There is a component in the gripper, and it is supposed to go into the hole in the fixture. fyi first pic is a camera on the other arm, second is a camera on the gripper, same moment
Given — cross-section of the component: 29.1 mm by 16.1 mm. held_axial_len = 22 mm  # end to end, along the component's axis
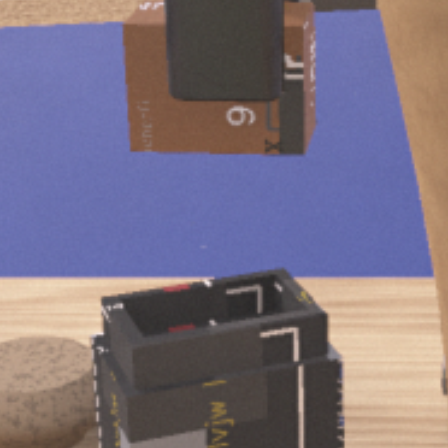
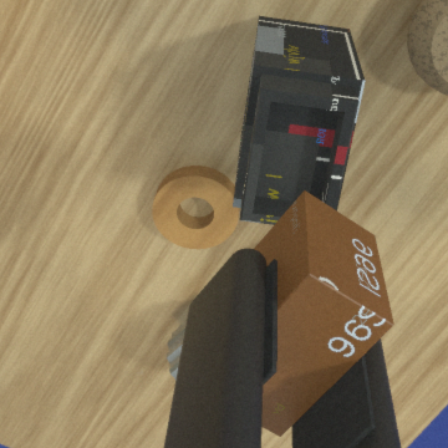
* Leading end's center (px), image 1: [225, 138]
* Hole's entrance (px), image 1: [212, 304]
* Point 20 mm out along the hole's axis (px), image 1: [207, 198]
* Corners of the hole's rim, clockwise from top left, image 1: [118, 299], [275, 274], [307, 309], [143, 337]
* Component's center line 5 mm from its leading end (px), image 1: [224, 110]
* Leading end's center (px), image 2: [292, 265]
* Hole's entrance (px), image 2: [297, 164]
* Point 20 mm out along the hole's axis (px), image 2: [299, 217]
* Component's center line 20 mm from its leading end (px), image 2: [294, 352]
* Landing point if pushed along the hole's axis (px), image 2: [289, 175]
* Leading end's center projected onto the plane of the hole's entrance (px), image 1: [231, 304]

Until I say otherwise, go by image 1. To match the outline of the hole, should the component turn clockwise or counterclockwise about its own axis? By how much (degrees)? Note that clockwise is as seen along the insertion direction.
Counterclockwise, 28°

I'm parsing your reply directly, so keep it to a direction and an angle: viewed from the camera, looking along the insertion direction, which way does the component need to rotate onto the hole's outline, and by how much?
counterclockwise 28°

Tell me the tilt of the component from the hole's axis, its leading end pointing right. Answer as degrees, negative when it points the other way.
0

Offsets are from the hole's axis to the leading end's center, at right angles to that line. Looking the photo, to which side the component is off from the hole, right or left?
Right

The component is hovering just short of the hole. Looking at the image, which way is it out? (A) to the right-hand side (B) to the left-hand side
A

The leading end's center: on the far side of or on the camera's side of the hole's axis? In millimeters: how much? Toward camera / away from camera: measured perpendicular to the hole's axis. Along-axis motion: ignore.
Camera's side, 0.3 mm
